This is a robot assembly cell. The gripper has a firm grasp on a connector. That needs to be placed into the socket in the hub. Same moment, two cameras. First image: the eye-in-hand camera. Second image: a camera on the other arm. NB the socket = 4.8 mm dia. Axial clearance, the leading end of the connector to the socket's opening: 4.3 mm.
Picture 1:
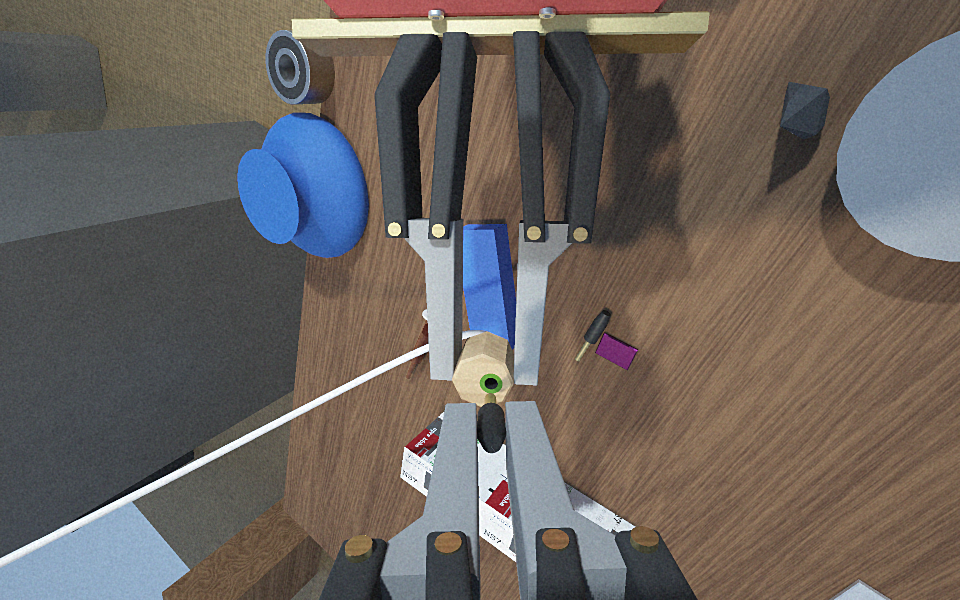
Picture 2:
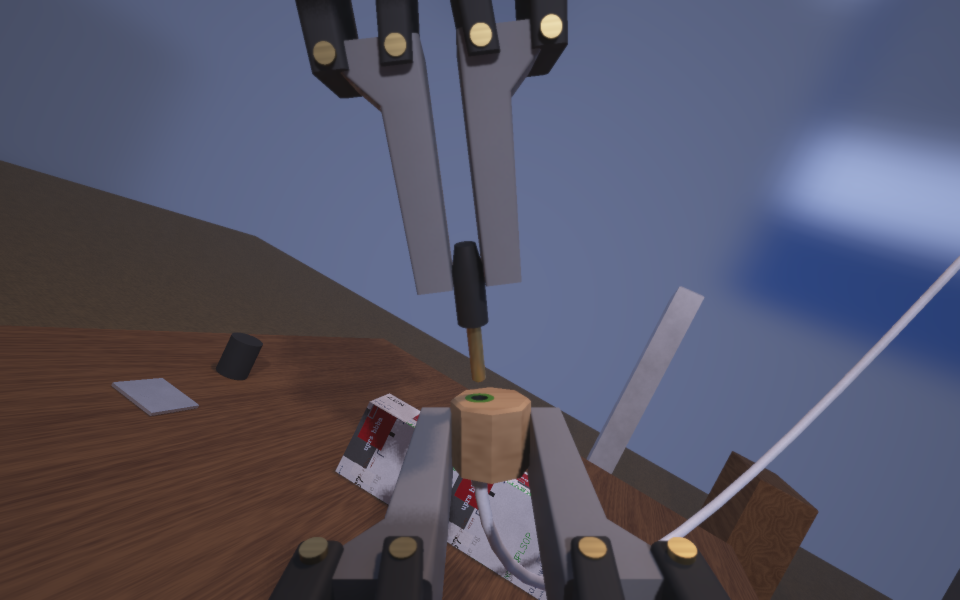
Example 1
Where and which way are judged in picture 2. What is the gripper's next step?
Tilt the connector's tail end 5° right and 16° away from the camera, pivoting on its tip. Move the connector 3.2 mm towards the camera. Then slide it straight in.
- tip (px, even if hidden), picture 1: (490, 398)
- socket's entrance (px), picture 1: (491, 383)
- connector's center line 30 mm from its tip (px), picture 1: (491, 430)
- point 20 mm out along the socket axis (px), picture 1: (485, 417)
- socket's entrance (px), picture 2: (479, 397)
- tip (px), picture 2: (479, 379)
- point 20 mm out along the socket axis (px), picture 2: (479, 326)
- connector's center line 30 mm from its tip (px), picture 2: (468, 279)
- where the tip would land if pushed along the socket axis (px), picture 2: (479, 394)
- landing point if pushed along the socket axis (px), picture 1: (491, 391)
